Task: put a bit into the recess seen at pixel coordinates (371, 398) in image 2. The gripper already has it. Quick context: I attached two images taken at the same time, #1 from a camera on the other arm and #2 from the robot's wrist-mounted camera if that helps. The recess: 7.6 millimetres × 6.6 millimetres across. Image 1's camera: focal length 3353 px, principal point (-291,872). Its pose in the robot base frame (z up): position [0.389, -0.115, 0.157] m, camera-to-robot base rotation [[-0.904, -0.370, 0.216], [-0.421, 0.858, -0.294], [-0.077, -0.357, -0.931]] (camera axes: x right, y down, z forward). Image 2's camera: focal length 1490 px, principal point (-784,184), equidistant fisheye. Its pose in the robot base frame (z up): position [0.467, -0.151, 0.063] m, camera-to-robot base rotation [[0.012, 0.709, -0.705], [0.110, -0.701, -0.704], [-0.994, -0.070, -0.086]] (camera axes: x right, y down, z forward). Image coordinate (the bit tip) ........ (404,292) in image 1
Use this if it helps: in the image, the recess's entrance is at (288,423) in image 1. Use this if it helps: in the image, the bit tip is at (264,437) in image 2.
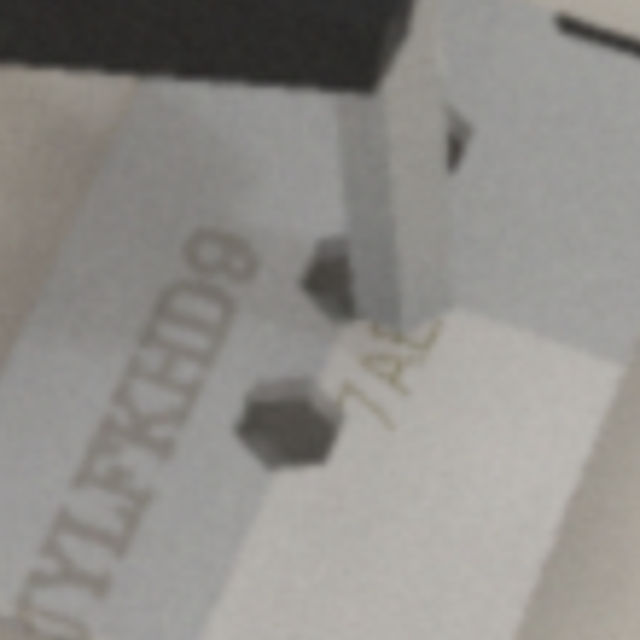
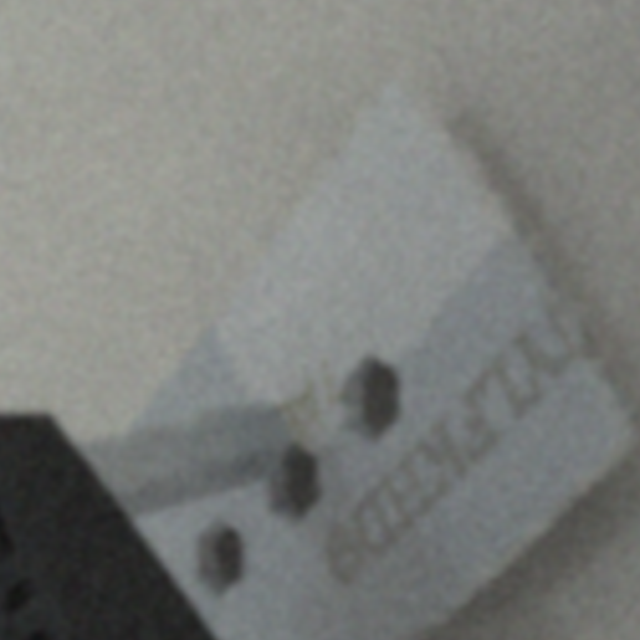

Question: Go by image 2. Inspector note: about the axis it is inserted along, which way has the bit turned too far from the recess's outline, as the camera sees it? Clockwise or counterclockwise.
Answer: counterclockwise
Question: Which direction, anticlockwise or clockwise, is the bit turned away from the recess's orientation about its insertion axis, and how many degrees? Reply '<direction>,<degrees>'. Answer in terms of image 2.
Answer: anticlockwise,19
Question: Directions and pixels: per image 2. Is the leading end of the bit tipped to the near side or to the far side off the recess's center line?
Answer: Far side
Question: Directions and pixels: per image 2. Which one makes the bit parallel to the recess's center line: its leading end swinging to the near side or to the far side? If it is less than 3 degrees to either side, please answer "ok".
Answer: Near side
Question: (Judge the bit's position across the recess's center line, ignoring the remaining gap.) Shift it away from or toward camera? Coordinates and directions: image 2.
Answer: Toward
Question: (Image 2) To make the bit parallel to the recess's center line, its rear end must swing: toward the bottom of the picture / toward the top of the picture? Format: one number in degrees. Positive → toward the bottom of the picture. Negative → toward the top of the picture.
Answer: -9
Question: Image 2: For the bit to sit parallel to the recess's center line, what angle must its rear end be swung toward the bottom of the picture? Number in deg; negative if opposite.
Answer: -9
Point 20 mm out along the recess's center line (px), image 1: (317,261)
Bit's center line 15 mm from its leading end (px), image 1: (394,149)
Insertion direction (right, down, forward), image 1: [0.08, 0.36, 0.93]
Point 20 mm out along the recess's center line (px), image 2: (210,399)
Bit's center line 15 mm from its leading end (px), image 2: (154,468)
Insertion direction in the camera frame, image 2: [0.99, 0.07, 0.09]
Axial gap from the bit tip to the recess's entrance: 0.30 cm
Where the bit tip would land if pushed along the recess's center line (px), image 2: (286,437)
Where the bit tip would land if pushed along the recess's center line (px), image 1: (399,316)
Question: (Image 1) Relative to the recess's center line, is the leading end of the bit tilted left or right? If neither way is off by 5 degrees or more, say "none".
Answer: Right
